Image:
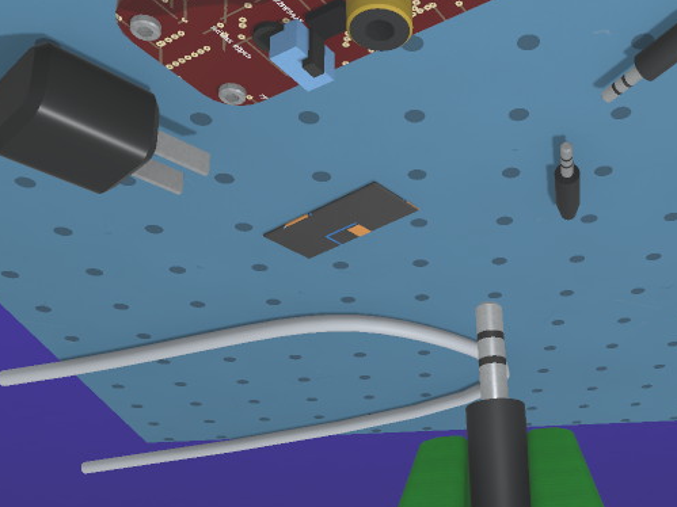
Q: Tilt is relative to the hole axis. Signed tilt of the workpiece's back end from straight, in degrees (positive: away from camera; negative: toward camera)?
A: +2°

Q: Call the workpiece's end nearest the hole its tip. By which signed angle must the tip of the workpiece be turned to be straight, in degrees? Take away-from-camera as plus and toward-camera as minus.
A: +2°

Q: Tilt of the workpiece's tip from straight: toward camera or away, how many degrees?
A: Toward, 2°

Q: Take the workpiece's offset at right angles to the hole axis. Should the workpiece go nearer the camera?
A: Yes

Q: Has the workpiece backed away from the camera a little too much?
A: Yes

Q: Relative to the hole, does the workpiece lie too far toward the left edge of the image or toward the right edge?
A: It lies too far toward the right edge.

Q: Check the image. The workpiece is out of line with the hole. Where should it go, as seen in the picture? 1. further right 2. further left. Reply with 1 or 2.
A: 2
